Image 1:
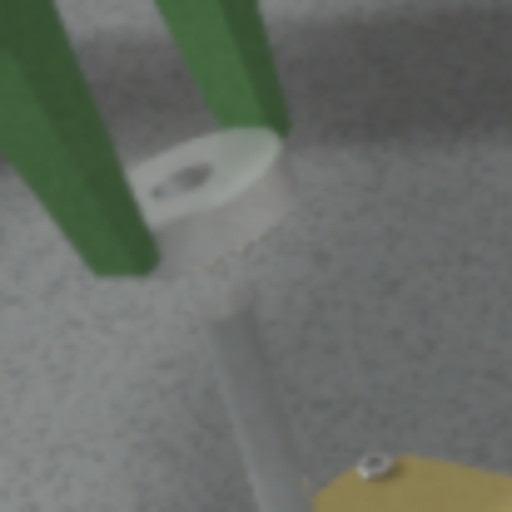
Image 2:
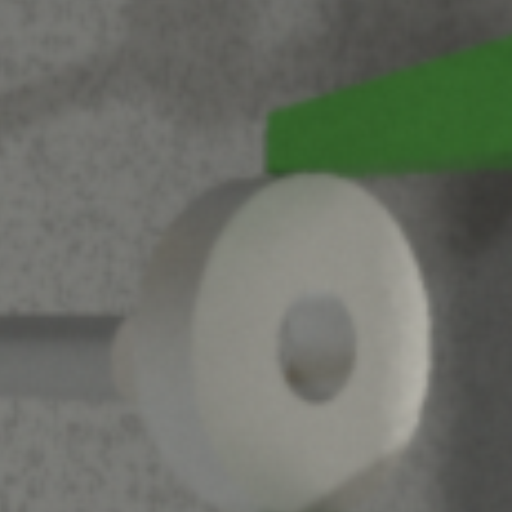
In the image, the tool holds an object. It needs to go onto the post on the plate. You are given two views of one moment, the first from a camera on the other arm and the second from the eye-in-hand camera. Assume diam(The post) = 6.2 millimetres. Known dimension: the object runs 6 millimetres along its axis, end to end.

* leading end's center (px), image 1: [207, 226]
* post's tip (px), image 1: [223, 302]
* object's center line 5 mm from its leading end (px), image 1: [185, 186]
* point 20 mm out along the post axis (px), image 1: [175, 147]
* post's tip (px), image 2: [136, 359]
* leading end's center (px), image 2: [253, 345]
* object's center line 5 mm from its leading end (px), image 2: [310, 346]
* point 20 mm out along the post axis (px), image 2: [403, 366]
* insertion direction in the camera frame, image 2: [-0.76, -0.01, 0.65]
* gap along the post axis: 9 mm
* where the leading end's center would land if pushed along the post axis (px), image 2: [135, 342]
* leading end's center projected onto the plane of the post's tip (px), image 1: [228, 296]

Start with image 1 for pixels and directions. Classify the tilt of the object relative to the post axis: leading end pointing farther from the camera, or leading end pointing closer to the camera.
closer

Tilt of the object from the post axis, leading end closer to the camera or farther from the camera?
closer

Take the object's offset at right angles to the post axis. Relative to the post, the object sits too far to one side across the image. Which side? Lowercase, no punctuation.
right

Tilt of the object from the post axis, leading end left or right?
right

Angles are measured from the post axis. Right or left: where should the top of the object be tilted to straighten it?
right
